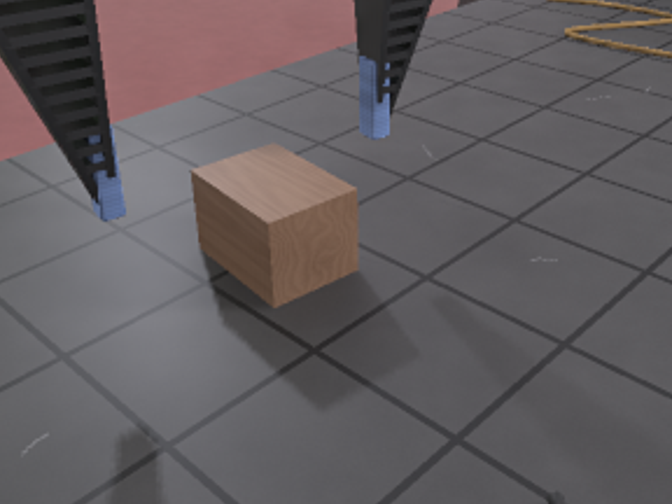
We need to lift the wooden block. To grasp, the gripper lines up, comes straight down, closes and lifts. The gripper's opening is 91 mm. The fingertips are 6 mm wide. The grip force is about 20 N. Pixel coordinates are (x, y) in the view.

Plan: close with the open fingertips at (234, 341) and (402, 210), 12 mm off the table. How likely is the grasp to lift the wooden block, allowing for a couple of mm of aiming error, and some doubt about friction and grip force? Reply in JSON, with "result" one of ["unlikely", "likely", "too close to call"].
{"result": "unlikely"}
